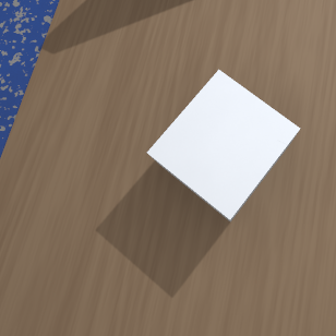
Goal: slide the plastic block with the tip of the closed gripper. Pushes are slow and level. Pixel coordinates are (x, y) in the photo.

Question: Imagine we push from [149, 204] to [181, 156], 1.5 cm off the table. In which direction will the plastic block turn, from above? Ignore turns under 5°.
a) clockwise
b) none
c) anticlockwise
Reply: a
